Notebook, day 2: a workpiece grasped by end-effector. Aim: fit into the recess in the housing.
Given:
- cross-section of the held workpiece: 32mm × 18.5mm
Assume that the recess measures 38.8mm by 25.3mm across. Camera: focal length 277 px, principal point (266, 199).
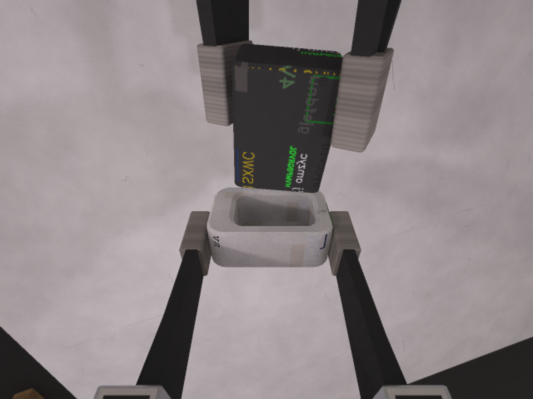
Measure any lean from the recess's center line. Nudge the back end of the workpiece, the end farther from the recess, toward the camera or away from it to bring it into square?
Away from it
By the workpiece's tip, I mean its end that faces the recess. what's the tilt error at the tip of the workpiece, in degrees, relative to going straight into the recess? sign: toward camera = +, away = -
-9°
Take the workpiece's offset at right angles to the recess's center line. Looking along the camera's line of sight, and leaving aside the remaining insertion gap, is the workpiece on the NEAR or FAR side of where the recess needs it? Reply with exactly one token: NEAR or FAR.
NEAR
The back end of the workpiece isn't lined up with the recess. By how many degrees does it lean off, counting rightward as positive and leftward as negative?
+4°
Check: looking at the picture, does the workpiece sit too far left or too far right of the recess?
Too far right
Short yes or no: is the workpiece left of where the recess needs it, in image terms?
No
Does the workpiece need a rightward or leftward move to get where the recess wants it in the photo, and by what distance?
Leftward, 1 mm
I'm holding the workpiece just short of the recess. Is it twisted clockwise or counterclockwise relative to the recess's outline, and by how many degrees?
Clockwise, 3 degrees.
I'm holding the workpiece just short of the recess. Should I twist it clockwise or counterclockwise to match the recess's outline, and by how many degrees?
Counterclockwise, 3 degrees.
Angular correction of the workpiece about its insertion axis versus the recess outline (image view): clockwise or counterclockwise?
counterclockwise
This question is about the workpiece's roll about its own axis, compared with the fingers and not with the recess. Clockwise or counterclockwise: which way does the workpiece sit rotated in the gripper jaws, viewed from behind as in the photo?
Counterclockwise
